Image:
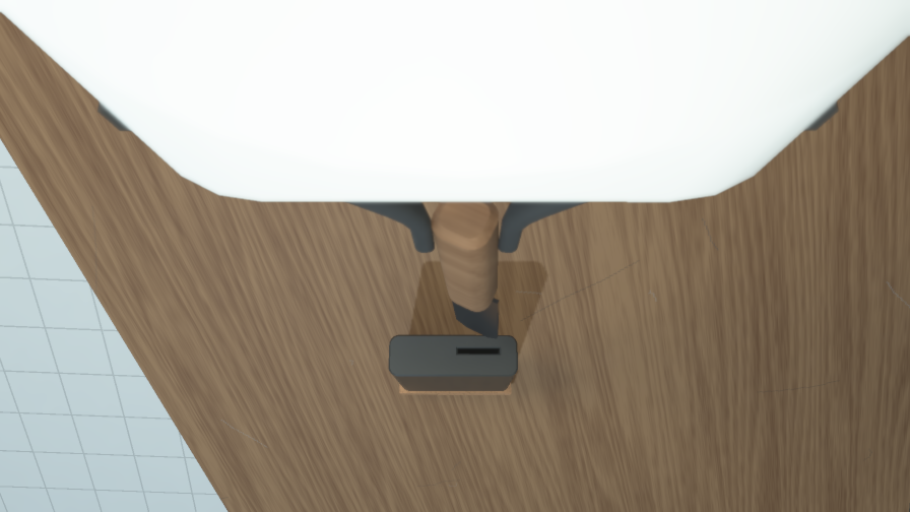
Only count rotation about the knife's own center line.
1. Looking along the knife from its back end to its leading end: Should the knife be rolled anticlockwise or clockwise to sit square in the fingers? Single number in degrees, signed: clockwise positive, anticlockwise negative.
-26
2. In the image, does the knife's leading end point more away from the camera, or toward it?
Away
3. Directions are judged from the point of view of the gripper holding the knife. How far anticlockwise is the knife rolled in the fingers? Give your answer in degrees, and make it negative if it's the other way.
-26
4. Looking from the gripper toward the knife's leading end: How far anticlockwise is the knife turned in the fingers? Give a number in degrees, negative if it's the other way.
-26
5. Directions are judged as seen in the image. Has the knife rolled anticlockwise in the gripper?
No
